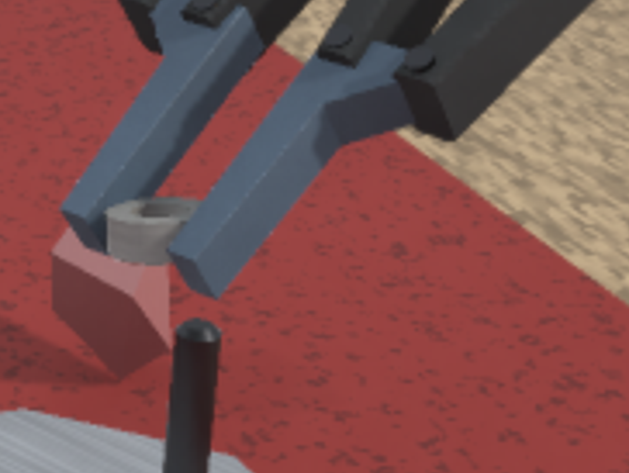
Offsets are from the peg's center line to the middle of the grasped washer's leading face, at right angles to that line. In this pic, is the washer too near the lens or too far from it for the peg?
Too near
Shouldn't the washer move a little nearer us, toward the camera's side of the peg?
No
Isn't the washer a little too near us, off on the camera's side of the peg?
Yes
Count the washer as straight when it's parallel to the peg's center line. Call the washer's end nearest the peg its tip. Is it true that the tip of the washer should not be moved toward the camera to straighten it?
Yes
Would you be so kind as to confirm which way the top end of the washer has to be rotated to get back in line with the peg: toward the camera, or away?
Toward
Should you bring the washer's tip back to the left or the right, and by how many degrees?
The left, 7°
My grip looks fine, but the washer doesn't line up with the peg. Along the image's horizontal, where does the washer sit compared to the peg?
To the left of it.
